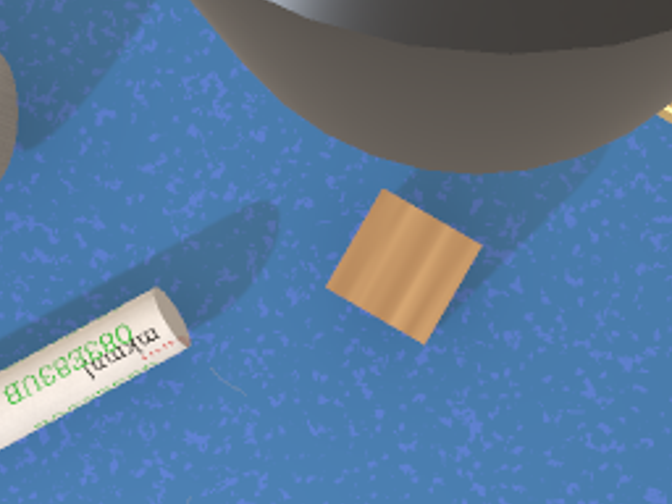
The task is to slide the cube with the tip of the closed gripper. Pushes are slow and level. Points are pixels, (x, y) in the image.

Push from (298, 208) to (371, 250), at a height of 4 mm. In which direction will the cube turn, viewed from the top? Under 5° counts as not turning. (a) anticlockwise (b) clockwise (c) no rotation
c
